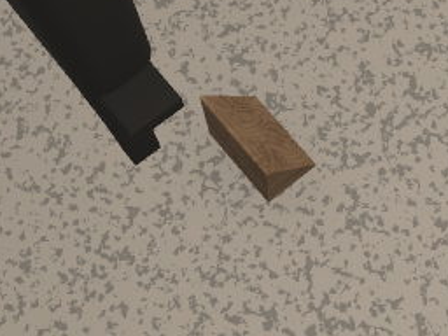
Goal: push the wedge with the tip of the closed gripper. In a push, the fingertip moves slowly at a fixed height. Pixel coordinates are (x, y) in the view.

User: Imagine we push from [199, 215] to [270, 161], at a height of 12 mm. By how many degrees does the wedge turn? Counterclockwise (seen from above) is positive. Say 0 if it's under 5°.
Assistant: 23
